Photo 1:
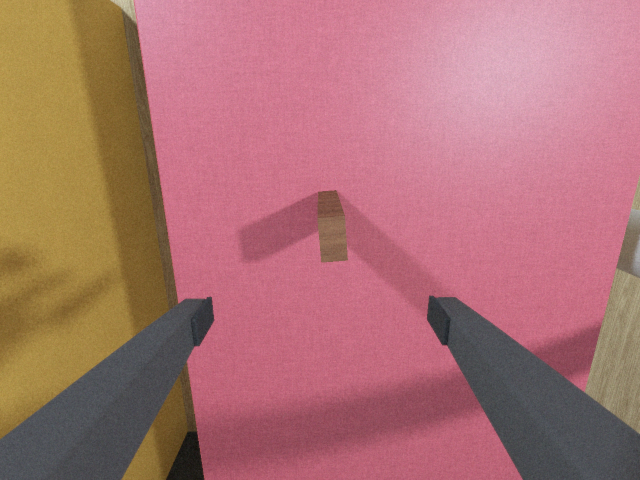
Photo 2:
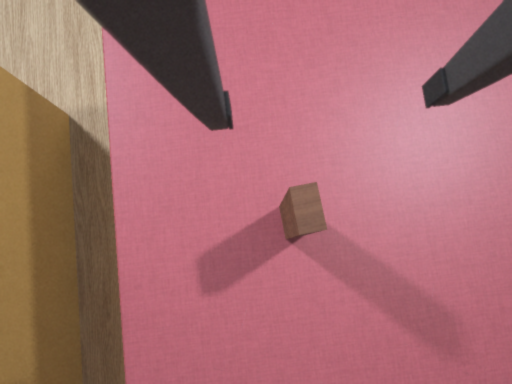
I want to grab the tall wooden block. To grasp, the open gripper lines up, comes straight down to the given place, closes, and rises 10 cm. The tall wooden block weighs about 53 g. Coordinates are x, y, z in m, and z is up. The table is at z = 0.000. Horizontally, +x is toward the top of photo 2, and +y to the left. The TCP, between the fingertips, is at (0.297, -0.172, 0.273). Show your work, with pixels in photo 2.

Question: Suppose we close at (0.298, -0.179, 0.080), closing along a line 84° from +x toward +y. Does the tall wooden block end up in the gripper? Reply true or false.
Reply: Open fingertips: (255, 185) and (333, 193)
Their height above the table: 0.080 m
Way in: clear.
The fingers overlap it by 0.049 m from their tips.
They only catch its edge, so the first finger pushes it aside.
Answer: false
